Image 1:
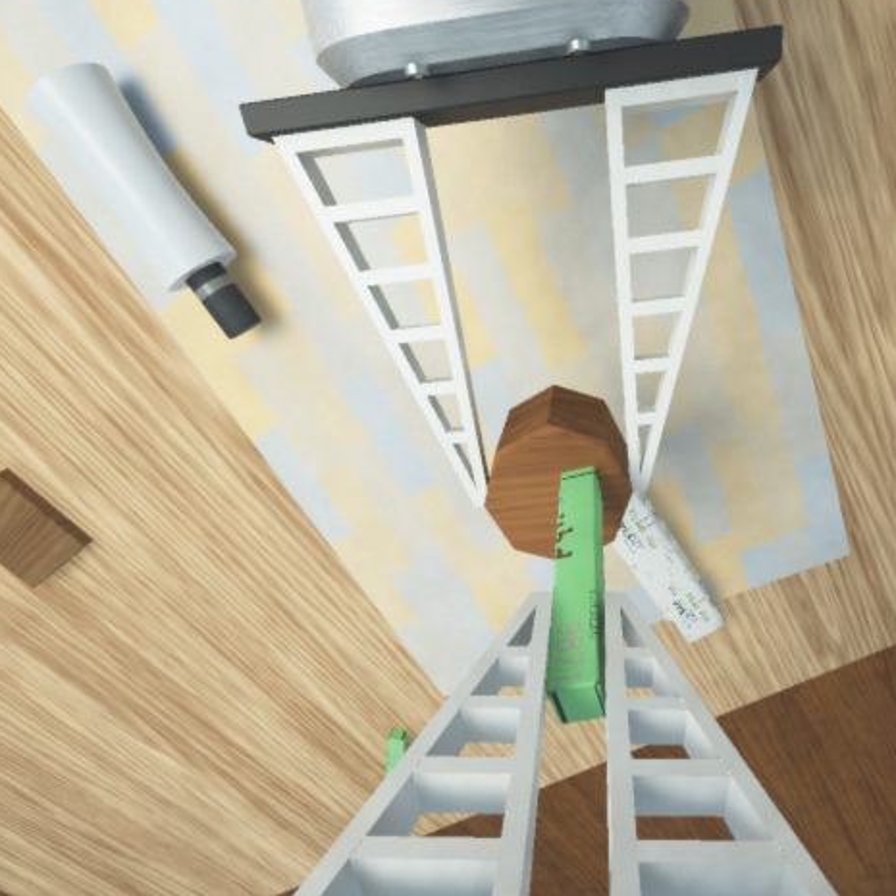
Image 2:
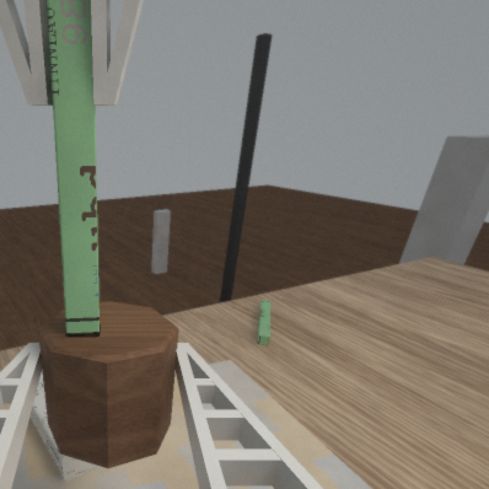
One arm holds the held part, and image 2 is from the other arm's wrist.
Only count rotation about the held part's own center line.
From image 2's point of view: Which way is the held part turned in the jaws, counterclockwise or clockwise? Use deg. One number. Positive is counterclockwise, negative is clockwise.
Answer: 14
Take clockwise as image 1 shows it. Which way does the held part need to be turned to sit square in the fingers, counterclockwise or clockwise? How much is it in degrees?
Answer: 14° clockwise
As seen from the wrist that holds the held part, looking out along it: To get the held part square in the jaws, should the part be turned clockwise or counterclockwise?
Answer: clockwise
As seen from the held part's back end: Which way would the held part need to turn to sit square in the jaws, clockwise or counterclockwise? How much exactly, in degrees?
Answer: 14° clockwise
